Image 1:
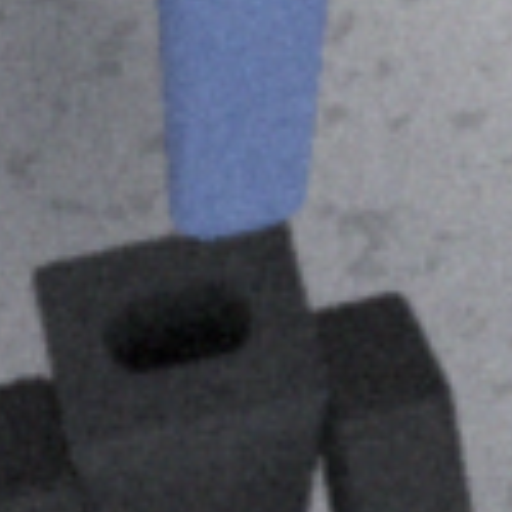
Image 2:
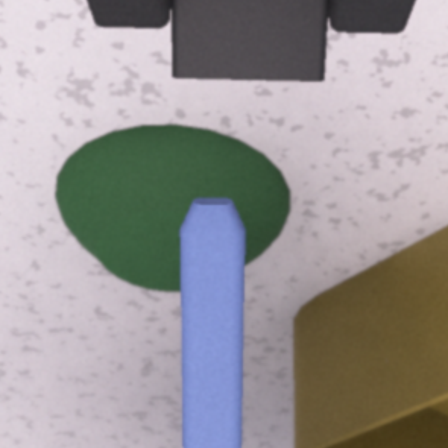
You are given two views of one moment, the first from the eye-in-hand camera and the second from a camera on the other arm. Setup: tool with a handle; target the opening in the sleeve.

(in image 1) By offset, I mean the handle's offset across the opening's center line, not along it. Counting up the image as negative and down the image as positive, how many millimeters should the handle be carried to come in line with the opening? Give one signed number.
+2.4 mm

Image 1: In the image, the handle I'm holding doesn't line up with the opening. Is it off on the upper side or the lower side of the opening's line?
upper

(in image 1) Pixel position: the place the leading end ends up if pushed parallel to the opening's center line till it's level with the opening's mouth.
(235,293)

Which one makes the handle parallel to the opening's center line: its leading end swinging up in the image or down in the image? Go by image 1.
down

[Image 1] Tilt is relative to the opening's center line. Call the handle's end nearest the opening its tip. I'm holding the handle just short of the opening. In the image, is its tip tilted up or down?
Up

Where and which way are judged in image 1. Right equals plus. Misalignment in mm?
3.8 mm

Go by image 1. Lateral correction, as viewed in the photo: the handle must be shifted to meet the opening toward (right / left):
Left

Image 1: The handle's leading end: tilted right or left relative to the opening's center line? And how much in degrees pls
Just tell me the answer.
0°

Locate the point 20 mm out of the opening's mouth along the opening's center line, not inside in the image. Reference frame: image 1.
(175,248)

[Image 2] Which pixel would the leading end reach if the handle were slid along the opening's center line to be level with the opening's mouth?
(213,59)

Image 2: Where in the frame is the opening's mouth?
(248,63)

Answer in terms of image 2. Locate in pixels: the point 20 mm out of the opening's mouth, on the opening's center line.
(245,212)

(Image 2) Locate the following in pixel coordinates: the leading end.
(212,201)

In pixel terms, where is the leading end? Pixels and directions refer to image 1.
(237,214)

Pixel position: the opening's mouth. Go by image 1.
(179,327)

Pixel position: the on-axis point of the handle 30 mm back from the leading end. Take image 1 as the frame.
(241,78)

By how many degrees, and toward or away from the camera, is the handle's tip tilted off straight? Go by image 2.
2 degrees, away from the camera.

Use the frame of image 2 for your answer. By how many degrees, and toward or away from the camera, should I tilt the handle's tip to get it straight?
2 degrees, toward the camera.
